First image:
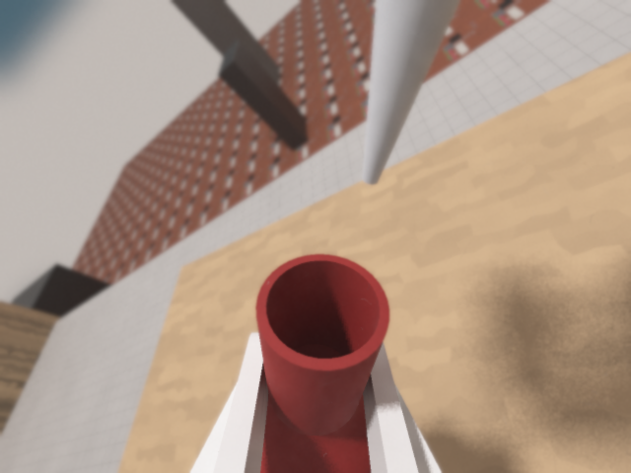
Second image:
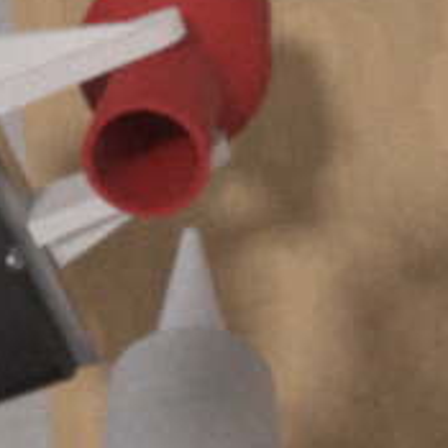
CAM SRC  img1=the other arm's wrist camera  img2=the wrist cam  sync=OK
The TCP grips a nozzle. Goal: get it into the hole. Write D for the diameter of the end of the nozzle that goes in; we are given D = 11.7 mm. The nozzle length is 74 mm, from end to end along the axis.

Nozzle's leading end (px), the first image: [370, 180]
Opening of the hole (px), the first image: [323, 303]
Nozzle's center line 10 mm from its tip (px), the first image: [387, 111]
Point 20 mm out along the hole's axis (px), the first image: [332, 215]
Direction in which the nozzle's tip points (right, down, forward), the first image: [-0.11, 0.75, 0.65]
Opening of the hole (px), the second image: [145, 161]
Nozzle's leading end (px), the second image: [190, 234]
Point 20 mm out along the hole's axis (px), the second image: [129, 216]
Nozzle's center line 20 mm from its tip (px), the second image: [191, 314]
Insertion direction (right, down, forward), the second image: [0.08, -0.53, 0.84]
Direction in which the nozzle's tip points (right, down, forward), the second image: [0.00, -0.57, 0.82]
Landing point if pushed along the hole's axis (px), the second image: [199, 176]
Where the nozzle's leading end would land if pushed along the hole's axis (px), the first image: [353, 268]
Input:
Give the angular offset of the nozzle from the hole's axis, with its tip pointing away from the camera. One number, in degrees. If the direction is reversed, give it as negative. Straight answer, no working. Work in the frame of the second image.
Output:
-1
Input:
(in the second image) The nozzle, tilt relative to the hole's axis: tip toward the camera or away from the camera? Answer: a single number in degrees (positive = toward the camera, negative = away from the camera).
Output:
+1
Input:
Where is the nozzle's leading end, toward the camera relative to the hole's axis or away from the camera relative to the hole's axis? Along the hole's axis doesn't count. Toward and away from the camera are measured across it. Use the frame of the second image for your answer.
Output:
Away
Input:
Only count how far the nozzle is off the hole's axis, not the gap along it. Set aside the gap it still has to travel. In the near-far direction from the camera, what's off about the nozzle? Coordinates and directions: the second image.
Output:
It's too far from the camera.
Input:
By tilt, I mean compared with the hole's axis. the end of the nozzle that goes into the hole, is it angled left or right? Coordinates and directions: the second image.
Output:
left
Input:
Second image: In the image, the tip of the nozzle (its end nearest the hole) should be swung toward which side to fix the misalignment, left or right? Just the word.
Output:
right
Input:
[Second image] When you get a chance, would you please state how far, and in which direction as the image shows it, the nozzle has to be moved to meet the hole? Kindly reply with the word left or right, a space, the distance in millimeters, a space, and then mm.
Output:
left 10 mm
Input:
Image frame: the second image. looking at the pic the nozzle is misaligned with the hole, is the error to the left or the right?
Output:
to the right
